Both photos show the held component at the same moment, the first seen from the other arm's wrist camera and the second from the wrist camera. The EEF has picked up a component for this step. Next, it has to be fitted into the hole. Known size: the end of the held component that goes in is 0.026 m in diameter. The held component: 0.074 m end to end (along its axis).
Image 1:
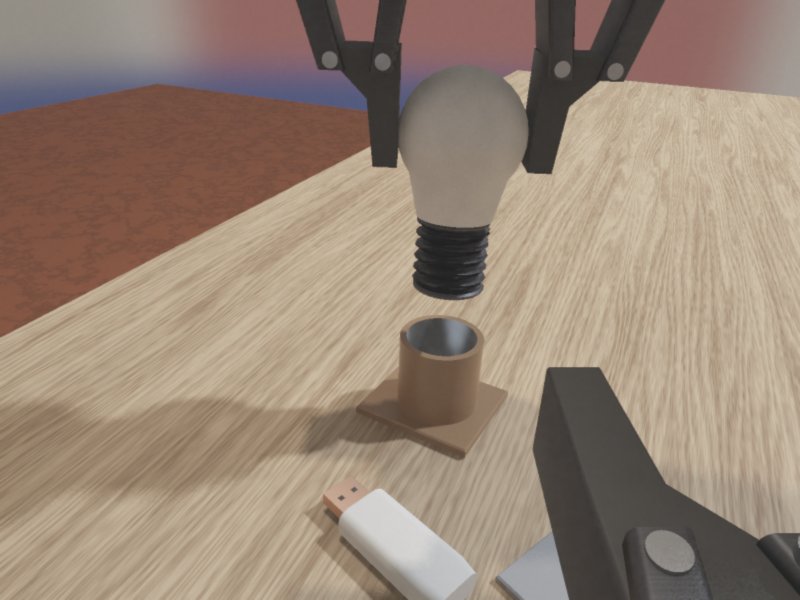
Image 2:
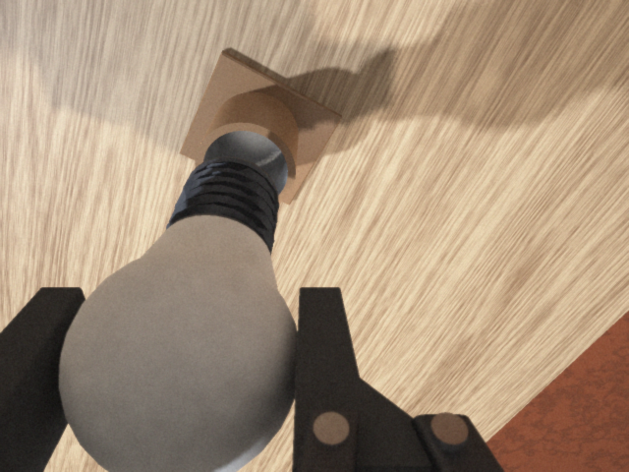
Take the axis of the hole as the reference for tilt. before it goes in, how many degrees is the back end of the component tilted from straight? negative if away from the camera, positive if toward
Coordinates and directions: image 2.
-6°
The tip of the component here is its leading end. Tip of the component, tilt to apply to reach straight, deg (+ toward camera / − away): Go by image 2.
-6°
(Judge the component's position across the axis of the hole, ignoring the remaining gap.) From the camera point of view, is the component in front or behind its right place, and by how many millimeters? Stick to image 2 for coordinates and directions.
In front, 4.0 mm
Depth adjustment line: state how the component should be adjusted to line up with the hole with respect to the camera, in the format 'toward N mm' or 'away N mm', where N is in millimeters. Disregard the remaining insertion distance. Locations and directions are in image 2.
away 4.0 mm
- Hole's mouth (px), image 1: (442, 336)
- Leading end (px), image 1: (447, 287)
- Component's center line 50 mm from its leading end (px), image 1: (461, 144)
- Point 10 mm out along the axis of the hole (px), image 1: (443, 313)
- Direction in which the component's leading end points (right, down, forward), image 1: [-0.06, 0.92, 0.39]
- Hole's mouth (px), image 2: (245, 171)
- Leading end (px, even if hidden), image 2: (233, 195)
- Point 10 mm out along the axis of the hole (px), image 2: (241, 185)
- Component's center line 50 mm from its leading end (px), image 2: (191, 346)
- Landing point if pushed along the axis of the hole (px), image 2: (244, 158)
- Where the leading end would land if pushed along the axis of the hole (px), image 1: (442, 342)
